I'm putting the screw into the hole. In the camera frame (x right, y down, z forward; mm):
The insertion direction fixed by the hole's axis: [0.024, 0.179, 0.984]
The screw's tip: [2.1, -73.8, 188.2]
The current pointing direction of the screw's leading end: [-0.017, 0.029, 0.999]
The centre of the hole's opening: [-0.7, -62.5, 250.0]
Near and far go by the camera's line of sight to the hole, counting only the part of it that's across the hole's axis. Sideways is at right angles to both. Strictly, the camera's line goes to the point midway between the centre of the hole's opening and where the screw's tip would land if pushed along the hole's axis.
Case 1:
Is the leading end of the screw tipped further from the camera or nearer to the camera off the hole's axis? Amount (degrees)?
Further, 8.7 degrees
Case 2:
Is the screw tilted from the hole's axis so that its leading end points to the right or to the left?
Left
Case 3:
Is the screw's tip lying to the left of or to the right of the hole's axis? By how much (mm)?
Right, 4.3 mm
